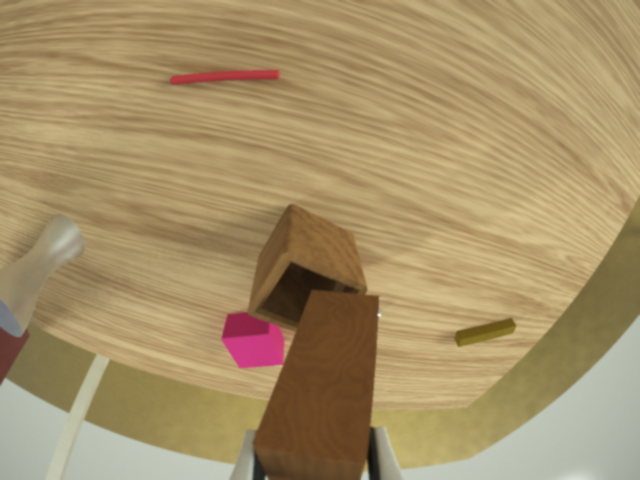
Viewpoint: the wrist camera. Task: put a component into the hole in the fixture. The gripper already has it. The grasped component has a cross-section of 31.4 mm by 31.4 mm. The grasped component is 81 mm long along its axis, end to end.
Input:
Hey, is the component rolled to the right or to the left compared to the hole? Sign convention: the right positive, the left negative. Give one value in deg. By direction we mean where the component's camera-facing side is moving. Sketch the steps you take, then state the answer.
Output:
Across its tip, its midline runs from (314, 314) to (374, 320)
Matched to the hole, that would run from (318, 302) to (368, 332)
So it's rolled about 32° to the left
Answer: -32
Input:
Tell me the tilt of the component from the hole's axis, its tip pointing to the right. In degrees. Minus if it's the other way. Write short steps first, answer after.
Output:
Tip at (344, 318)
50 mm back along its center line: (326, 401)
If it were straight, that would be at (356, 410)
The difference has a component of 29.6 px to the left
At about 2.68 px/mm, that's 29.6 / 2.68 = 11.0 mm
Its rear end leans asin(11.0 / 50) = 13° that way, so its tip points to the right
Answer: 13
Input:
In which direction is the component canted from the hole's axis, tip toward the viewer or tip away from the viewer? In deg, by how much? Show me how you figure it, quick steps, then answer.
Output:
If it were straight, the component would be seen about 48° from end-on
It's seen about 40° from end-on
Its rear end leans 48 - 40 = 8° toward the viewer, so its tip points away from the viewer
Answer: 8 degrees away
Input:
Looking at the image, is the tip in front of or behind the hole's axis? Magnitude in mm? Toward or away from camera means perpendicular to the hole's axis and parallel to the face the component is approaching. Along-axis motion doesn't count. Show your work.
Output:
Tip at (344, 318), hole at (305, 302)
Gap along the axis ≈ 5.6 mm
Pushed straight in, it lands at (343, 310)
Its miss has a component of 10.7 px away from the viewer
Scale that way ≈ 1.41 px/mm
Offset = 10.7 / 1.41 = 7.6 mm
Answer: 7.6 mm behind
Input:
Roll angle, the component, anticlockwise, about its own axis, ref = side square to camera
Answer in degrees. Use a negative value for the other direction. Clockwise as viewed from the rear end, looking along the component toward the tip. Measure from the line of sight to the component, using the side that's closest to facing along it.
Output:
6
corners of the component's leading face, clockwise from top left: (313, 290), (377, 295), (371, 342), (314, 336)
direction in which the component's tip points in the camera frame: [0.20, -0.41, 0.89]
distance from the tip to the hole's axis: 19.7 mm
